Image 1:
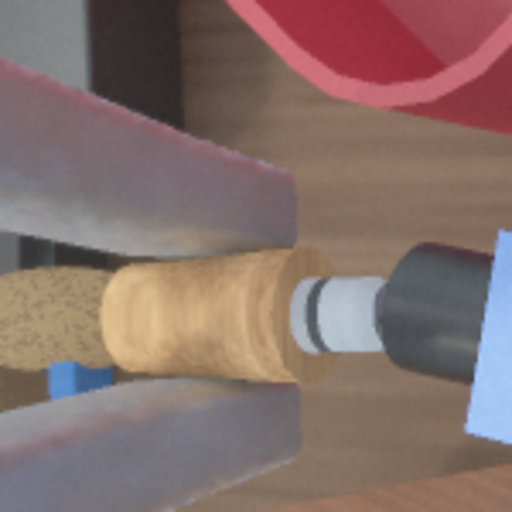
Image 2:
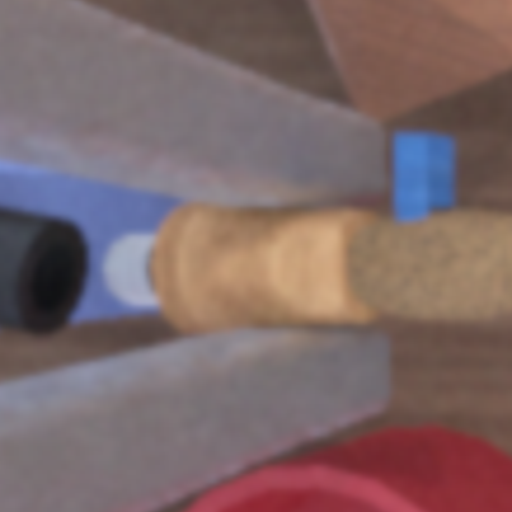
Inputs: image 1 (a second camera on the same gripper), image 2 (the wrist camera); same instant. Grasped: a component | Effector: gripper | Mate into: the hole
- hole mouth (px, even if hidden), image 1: [421, 306]
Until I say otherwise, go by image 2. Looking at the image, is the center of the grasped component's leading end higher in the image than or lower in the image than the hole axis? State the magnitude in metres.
higher, 0.0023 m
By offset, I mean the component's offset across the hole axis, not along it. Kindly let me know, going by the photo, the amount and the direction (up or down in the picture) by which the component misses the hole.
Up, 2.3 mm
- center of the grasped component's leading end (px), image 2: [124, 269]
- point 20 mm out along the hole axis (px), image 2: [229, 312]
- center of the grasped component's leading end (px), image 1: [388, 314]
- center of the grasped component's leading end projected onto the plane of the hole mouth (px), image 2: [73, 259]
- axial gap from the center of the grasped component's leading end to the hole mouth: 0.0060 m
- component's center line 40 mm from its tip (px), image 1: [51, 319]
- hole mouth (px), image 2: [54, 277]
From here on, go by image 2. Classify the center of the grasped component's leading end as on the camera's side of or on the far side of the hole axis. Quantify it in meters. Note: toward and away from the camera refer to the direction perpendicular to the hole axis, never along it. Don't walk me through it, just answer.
far side, 0.0027 m
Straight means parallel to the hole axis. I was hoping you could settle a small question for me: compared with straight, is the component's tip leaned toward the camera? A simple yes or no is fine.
No
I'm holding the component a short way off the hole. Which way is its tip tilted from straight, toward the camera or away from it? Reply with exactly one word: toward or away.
away
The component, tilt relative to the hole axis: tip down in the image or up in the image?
down
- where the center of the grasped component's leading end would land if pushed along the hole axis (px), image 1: [436, 325]
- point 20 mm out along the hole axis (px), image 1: [262, 270]
